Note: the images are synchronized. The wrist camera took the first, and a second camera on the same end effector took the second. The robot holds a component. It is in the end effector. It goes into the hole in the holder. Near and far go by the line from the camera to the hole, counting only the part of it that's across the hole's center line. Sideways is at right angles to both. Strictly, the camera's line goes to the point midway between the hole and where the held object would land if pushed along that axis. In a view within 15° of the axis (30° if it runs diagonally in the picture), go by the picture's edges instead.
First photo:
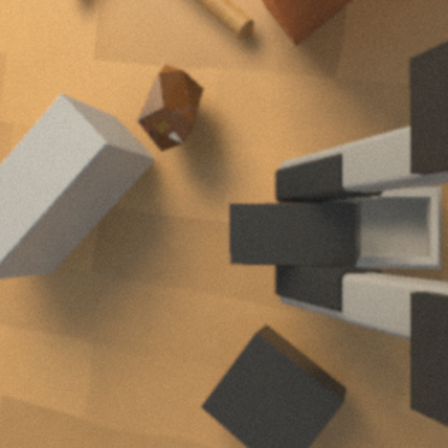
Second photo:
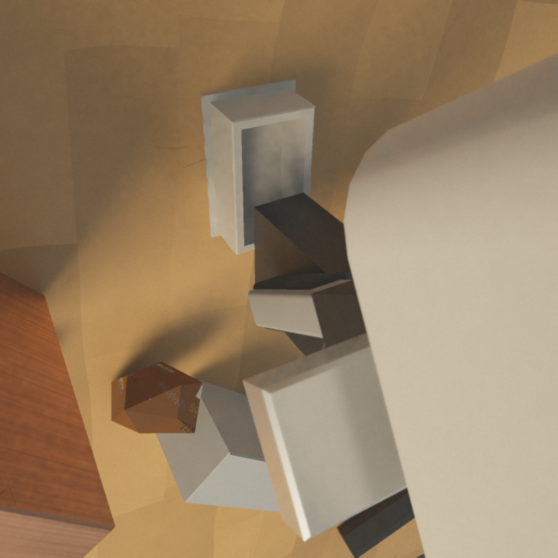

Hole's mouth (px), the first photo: [372, 226]
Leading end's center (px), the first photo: [309, 227]
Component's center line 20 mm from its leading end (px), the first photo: [300, 230]
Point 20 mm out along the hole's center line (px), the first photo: [370, 226]
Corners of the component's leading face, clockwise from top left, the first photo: [259, 202], [361, 201], [361, 253], [260, 251]
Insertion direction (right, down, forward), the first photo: [0.23, 0.02, 0.97]
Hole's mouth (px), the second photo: [274, 184]
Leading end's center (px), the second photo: [277, 247]
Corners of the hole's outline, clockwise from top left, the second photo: [241, 129], [307, 116], [301, 230], [244, 246]
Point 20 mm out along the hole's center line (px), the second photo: [309, 218]
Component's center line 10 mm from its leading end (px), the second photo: [295, 264]
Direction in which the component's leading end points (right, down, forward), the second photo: [-0.52, -0.54, 0.67]
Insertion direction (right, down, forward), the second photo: [-0.47, -0.56, 0.69]
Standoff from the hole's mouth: 3 mm
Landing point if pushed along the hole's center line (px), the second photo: [273, 242]
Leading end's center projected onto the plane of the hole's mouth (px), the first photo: [310, 227]

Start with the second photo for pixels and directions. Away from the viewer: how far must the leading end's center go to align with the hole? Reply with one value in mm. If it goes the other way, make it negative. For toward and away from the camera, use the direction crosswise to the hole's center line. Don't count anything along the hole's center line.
-17

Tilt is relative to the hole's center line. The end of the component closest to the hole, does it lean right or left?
It leans left.

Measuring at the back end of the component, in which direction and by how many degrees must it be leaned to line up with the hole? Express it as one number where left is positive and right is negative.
+3°

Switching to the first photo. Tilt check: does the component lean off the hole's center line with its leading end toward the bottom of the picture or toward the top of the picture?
Up

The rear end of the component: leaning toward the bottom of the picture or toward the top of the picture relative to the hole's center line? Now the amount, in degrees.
3° down
